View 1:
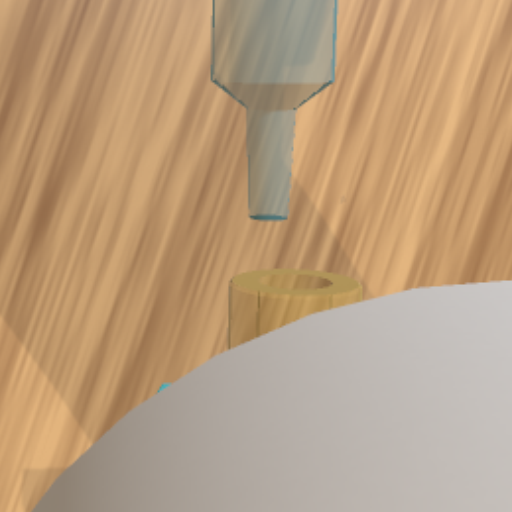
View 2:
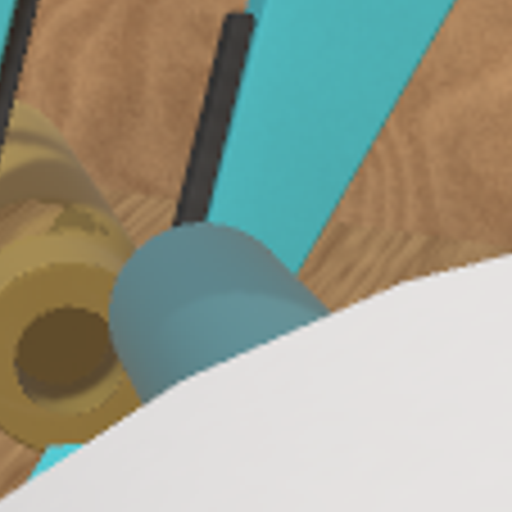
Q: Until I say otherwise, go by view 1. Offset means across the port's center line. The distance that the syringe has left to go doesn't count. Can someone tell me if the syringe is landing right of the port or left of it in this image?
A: It's landing left of it.

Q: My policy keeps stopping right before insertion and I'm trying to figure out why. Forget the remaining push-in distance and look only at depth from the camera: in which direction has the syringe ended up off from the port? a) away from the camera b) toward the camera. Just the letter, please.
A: b

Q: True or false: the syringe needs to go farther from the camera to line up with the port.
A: True

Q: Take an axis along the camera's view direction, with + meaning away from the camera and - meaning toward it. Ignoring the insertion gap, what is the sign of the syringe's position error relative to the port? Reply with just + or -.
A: -
